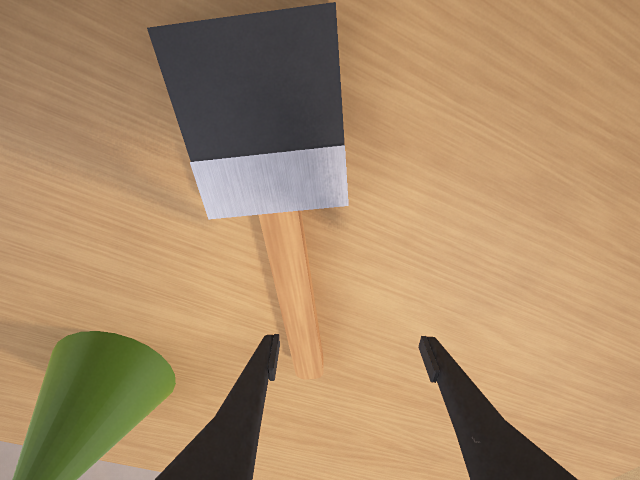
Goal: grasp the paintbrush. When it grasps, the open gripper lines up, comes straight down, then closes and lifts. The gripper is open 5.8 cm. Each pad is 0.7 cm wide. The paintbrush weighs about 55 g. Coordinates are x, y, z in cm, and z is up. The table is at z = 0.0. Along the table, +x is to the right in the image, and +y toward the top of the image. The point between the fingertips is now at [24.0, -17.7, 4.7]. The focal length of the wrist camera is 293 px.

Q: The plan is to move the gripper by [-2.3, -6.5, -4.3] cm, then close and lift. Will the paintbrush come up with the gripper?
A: Yes
